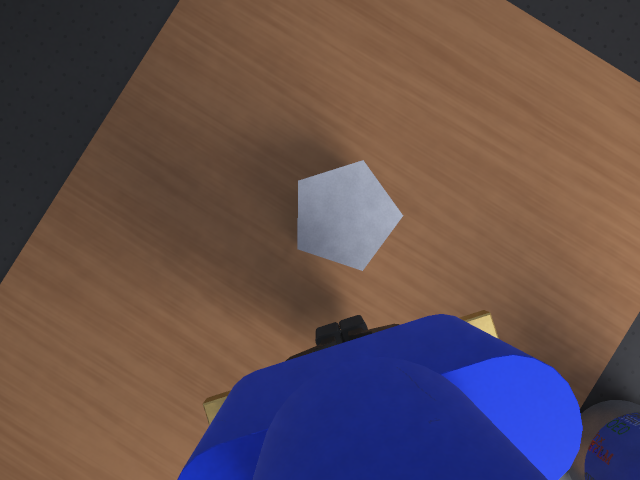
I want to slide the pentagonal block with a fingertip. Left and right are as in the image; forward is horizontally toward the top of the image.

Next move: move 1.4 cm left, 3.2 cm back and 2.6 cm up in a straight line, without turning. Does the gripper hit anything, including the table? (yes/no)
no
